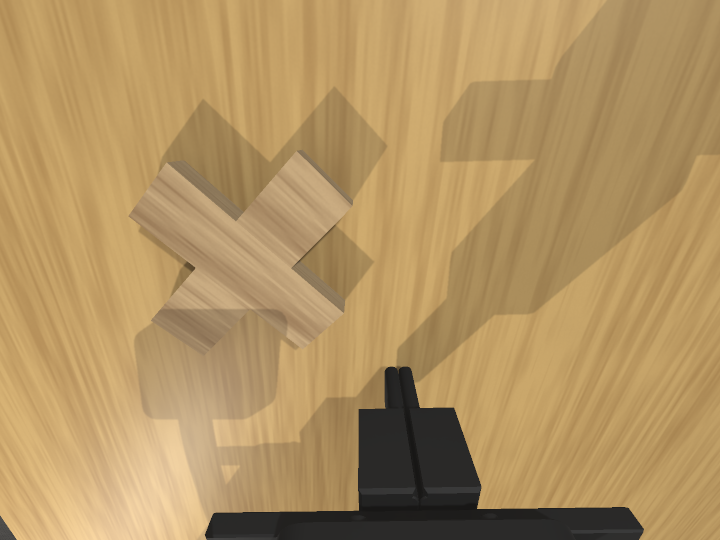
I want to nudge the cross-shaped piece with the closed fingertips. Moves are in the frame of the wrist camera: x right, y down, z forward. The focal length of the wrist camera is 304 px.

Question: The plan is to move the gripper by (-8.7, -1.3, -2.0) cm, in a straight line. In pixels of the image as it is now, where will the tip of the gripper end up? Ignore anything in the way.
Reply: (175, 370)

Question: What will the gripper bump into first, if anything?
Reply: Nothing

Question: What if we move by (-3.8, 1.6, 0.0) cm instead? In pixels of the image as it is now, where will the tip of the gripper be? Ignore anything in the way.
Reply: (311, 419)

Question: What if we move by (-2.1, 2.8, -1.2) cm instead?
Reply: (349, 464)

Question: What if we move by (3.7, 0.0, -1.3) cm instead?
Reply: (492, 396)
